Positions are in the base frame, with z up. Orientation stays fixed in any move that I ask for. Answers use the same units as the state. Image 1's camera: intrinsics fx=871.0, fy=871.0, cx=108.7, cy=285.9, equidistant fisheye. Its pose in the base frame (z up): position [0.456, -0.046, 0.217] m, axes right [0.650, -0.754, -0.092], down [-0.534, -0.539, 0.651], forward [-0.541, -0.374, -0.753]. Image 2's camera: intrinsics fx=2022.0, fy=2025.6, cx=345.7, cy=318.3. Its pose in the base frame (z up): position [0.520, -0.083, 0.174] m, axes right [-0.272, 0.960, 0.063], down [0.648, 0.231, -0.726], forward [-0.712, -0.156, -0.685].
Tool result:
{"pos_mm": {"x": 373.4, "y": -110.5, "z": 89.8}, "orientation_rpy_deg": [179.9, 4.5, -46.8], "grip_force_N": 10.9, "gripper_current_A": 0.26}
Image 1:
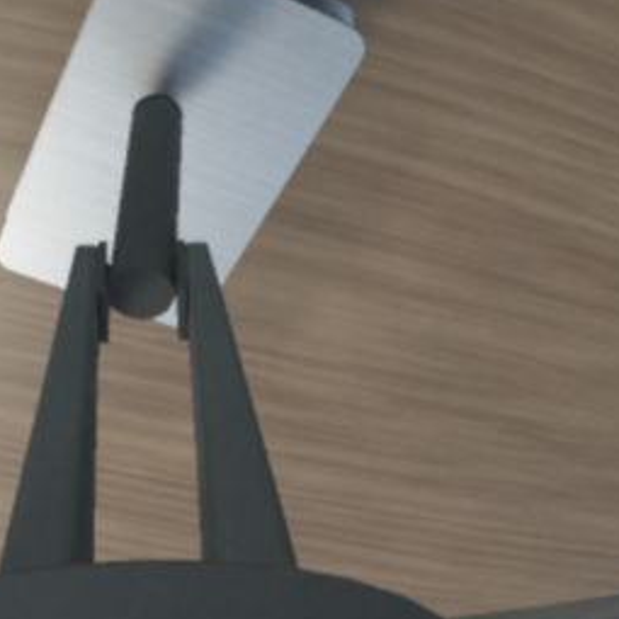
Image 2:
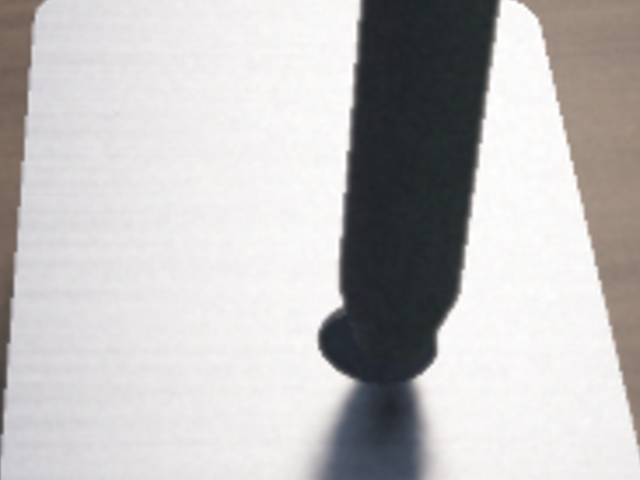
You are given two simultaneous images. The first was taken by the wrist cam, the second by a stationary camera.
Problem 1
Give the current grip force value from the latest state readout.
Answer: 10.9 N
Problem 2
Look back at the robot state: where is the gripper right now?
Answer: {"x": 373.4, "y": -110.5, "z": 89.8}
